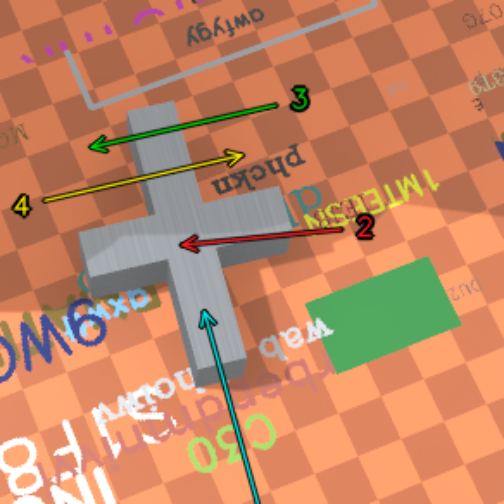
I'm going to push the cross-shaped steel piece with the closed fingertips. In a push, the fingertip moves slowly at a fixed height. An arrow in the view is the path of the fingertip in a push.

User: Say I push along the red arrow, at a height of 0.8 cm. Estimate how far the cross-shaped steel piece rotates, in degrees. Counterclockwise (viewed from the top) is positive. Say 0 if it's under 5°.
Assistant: 0
